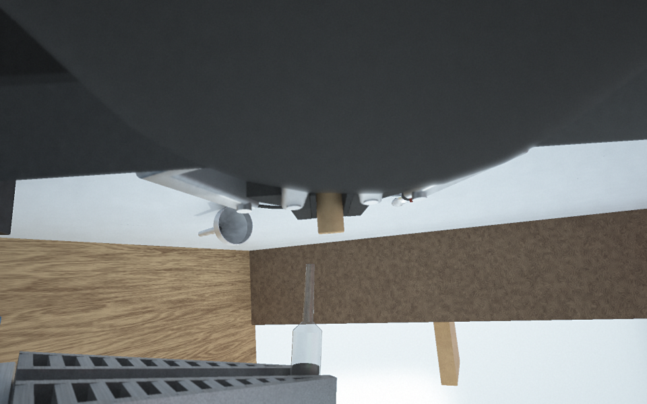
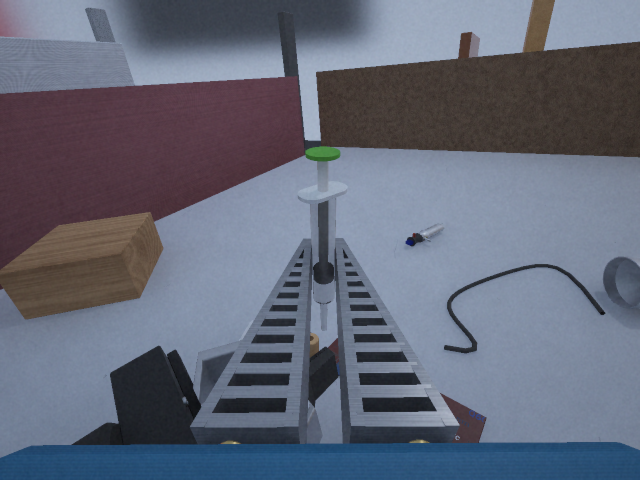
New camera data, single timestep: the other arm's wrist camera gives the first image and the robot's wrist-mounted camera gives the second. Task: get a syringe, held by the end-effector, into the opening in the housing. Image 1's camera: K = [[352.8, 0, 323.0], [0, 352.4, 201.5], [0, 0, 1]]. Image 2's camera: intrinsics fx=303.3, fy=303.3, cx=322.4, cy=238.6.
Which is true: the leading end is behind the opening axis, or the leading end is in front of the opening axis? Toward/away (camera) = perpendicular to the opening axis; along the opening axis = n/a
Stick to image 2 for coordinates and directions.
In front
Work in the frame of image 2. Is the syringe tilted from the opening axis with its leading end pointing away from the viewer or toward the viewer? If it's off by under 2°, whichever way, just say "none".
Away
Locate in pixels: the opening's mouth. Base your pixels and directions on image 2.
(310, 338)
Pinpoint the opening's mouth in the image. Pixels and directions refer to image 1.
(331, 233)
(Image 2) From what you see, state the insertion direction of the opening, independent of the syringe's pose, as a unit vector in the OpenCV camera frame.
[0.00, 0.91, 0.42]
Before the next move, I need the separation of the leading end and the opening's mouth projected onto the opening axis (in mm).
11
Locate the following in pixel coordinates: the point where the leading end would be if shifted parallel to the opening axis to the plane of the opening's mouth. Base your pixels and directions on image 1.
(308, 235)
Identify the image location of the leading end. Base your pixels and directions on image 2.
(323, 328)
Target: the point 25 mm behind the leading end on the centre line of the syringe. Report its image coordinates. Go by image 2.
(323, 293)
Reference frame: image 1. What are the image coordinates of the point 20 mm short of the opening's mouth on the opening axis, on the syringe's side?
(335, 289)
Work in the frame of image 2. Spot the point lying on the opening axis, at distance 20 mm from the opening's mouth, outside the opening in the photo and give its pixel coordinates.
(309, 309)
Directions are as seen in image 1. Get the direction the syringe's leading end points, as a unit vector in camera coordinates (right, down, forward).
[0.04, -0.98, 0.20]
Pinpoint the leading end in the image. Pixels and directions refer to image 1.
(310, 264)
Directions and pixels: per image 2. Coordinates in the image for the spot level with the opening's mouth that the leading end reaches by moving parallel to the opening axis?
(324, 344)
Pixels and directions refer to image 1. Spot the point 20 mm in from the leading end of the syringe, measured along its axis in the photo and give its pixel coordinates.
(308, 320)
